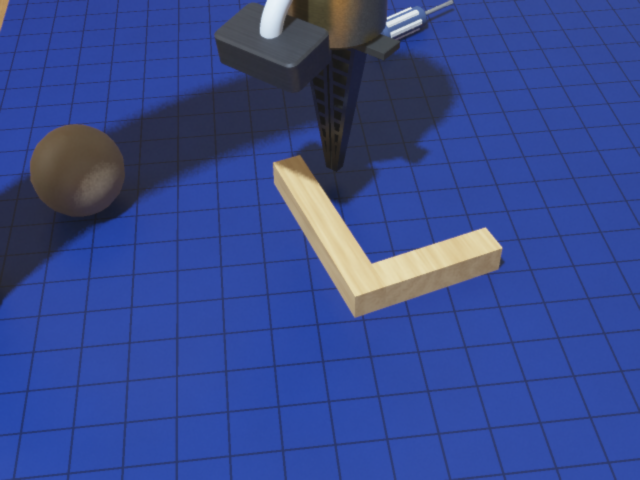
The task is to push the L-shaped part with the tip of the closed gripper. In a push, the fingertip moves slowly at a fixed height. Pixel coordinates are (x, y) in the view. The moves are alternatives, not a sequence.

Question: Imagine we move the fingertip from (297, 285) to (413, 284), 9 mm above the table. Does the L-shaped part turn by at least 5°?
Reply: Yes

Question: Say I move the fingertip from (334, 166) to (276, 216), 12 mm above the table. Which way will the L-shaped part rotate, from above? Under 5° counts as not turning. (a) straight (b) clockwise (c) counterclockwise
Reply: c

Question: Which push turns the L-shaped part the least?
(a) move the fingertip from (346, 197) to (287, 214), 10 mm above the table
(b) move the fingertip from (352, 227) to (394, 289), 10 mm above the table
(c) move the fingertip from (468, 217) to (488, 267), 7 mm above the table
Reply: (b)

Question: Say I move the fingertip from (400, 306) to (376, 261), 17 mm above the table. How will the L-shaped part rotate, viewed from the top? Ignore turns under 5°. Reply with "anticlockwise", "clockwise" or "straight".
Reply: straight

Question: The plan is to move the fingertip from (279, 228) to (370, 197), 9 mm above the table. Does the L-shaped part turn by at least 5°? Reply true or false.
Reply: true

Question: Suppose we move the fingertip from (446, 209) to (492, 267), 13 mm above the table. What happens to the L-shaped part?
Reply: It slides, and turns clockwise by about 20° (seen from above).

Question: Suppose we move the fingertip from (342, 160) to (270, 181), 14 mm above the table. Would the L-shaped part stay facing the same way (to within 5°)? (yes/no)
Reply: no

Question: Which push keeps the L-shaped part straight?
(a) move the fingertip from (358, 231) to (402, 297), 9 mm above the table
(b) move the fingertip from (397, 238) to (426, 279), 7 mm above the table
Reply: (a)
